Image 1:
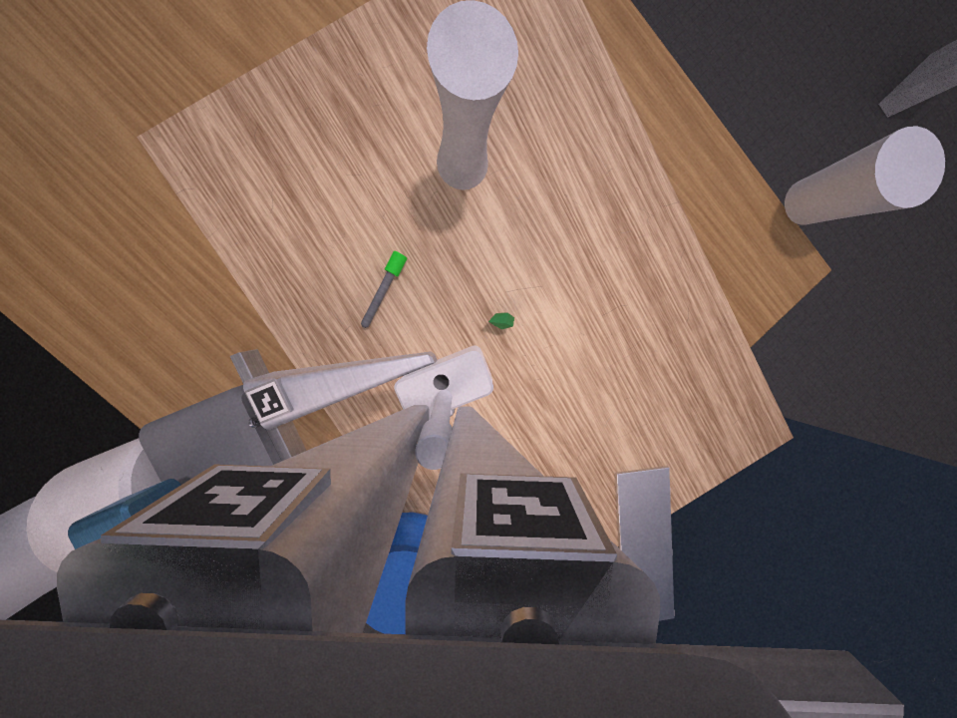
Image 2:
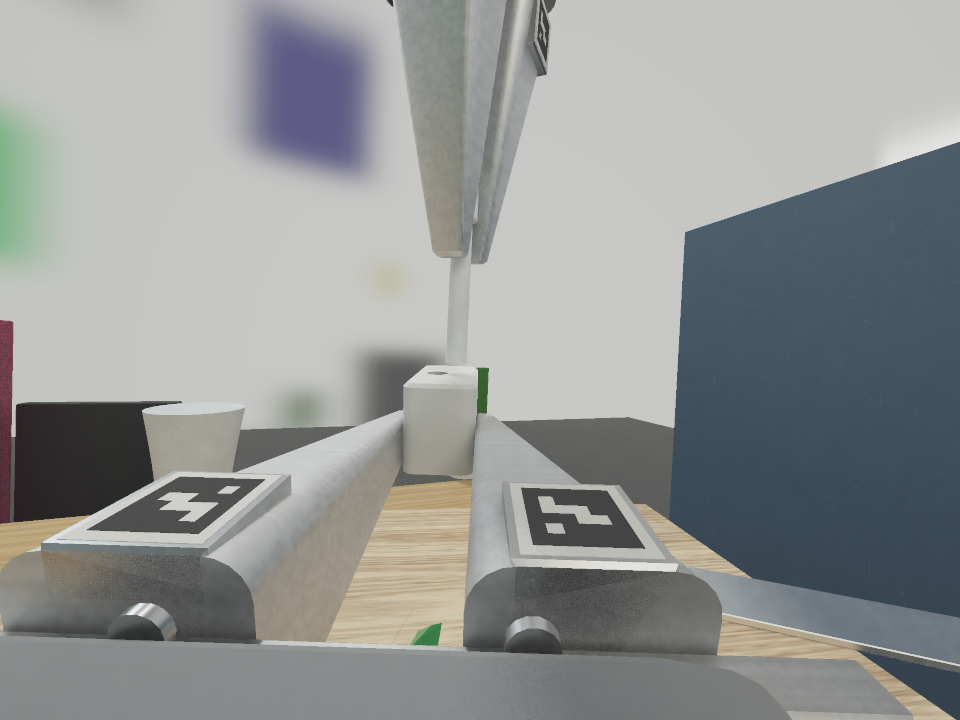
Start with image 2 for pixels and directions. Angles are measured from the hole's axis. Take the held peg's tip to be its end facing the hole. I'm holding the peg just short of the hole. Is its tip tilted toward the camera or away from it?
Toward the camera.
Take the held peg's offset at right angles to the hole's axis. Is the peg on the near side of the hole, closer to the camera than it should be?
Yes
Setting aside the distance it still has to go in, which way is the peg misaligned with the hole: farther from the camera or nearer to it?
Nearer
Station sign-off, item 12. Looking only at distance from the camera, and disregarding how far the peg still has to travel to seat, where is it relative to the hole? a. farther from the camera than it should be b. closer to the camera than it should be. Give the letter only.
b
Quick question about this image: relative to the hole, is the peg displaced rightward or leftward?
It's displaced rightward.
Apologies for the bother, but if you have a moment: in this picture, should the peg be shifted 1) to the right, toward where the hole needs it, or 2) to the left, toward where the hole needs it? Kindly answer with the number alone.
2
